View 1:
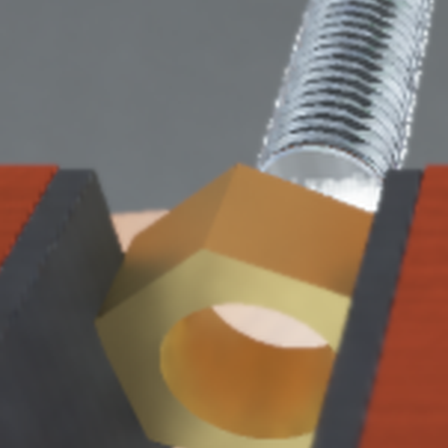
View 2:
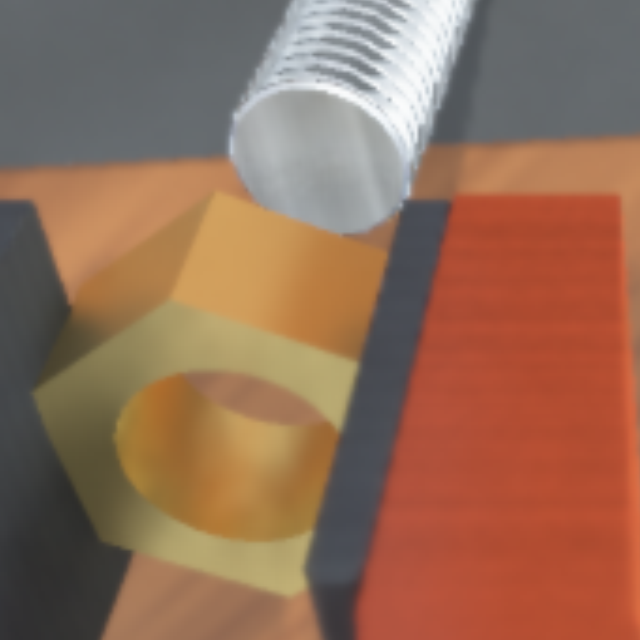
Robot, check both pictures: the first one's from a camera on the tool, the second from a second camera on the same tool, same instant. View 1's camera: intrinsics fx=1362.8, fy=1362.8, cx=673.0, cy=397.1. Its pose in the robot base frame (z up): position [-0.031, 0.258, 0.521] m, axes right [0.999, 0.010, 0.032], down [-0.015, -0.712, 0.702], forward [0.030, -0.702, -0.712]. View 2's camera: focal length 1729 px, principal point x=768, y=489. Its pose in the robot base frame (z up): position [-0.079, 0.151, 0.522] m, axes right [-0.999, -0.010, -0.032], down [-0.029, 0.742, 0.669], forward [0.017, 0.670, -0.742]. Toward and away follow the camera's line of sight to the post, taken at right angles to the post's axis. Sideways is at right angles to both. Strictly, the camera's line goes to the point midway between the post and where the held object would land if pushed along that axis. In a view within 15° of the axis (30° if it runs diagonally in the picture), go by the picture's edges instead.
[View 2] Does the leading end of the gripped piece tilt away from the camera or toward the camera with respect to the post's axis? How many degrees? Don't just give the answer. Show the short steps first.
Leading end at x=273, y=344
10 mm back along its center line: x=227, y=482
If it were straight, that would be at x=219, y=478
The difference has a component of 0.7 px away from the camera
At about 15.59 px/mm, that's 0.7 / 15.59 = 0.0 mm
Its rear end leans asin(0.0 / 10) = 0° that way
So: 0°

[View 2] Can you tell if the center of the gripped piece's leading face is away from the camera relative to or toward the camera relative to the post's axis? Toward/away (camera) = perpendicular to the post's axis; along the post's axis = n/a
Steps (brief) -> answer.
View 2: leading end at x=273, y=344, post at x=319, y=163
View 1: leading end at x=284, y=284, post at x=321, y=204
Let g be the gap along the axis, d the offset away from view 2's camera, and s the offset to the right in view 2
s ≈ 1.3 mm
In view 2 it looks 9.1 mm out along the axis: 0.57 g + 0.82 d - 0.01 s = 9.1
In view 1 it looks 5.4 mm out along the axis: 0.62 g - 0.78 d - 0.09 s = 5.4
Solving: g = 12.2 mm, d = 2.6 mm
So: away

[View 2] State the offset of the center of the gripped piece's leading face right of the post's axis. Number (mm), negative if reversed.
+1.3
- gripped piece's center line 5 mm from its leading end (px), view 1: x=267, y=336
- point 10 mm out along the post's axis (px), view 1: x=298, y=296
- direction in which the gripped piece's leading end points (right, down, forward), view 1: [0.00, -0.69, 0.73]
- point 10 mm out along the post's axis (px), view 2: x=273, y=271
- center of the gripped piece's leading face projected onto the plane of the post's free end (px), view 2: x=327, y=209
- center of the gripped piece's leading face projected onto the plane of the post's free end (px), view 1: x=314, y=171

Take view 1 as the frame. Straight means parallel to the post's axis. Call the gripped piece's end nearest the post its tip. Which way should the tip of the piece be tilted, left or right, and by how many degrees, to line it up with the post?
Left, 2 degrees

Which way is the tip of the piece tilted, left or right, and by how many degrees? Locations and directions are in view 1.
Right, 2 degrees
